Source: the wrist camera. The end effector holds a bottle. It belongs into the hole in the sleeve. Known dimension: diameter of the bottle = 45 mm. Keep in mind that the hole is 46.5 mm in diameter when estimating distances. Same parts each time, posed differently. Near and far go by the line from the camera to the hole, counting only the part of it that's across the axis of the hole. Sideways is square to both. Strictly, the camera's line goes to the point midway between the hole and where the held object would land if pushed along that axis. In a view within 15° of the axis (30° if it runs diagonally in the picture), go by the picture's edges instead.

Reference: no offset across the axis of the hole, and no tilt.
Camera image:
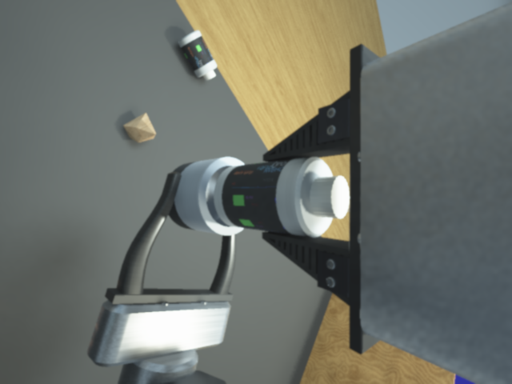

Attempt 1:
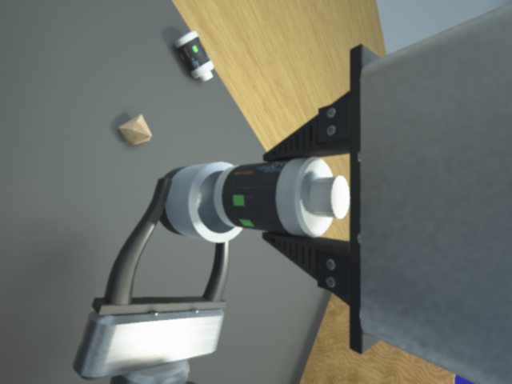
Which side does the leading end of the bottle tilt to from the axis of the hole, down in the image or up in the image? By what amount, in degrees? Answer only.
0°
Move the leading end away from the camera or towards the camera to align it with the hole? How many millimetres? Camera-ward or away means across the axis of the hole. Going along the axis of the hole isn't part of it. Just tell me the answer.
7.0 mm towards
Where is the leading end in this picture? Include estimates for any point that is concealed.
(236, 196)
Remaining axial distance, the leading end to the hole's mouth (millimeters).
6.3 mm

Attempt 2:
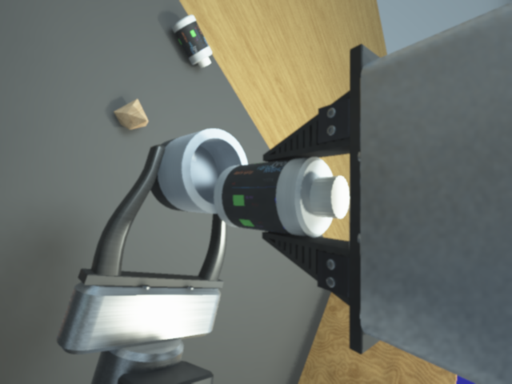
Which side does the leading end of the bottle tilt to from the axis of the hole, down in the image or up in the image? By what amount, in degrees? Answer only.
0°
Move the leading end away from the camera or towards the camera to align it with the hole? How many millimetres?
14.7 mm towards
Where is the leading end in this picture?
(236, 196)
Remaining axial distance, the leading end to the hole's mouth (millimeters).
0.3 mm

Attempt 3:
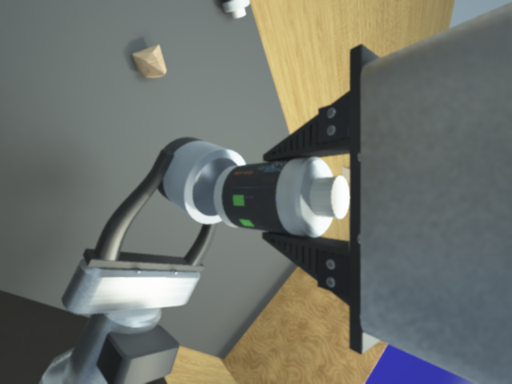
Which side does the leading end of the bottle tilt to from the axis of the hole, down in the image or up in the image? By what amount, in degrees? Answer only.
18° down
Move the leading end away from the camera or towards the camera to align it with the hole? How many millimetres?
6.8 mm towards
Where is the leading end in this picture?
(236, 196)
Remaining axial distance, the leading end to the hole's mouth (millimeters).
12.8 mm

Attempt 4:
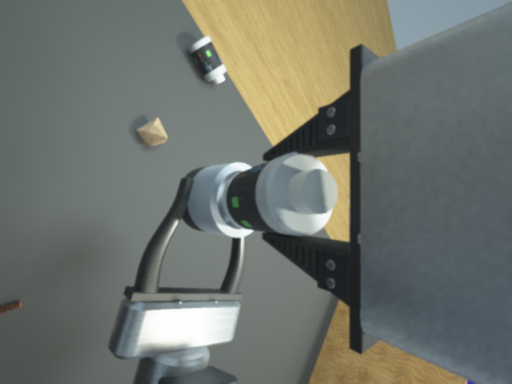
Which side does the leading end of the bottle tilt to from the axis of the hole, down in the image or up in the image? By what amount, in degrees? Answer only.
4° down
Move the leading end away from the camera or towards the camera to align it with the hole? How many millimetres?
0.7 mm towards
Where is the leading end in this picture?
(248, 200)
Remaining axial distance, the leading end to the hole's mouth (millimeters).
8.4 mm

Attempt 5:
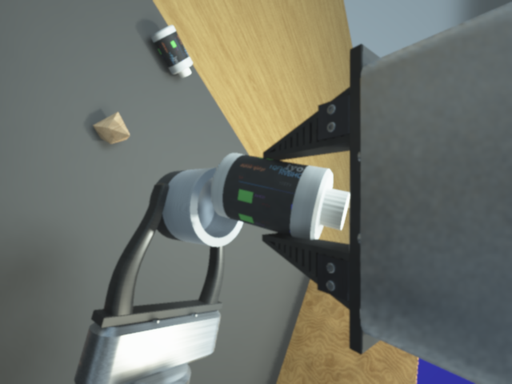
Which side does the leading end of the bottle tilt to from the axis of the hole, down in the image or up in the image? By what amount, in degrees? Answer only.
12° up
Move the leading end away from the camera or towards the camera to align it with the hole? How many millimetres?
4.9 mm away
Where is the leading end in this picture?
(227, 184)
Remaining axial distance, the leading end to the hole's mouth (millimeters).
10.8 mm

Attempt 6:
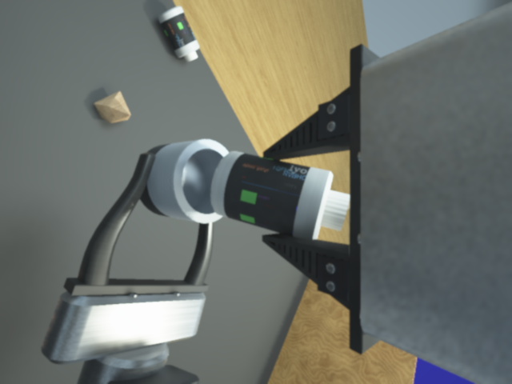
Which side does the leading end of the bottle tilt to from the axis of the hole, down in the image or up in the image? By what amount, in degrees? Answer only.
12° up
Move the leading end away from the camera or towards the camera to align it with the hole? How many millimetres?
3.9 mm towards
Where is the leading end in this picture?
(225, 182)
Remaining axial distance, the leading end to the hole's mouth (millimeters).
12.0 mm

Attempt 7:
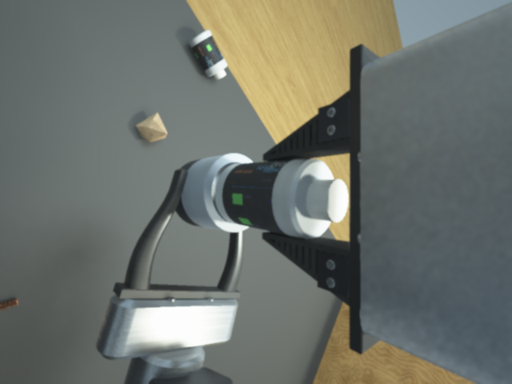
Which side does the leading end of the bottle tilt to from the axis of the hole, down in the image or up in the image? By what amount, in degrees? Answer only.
3° up
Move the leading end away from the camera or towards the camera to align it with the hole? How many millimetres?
0.0 mm
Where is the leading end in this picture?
(238, 193)
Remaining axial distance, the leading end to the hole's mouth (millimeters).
1.2 mm
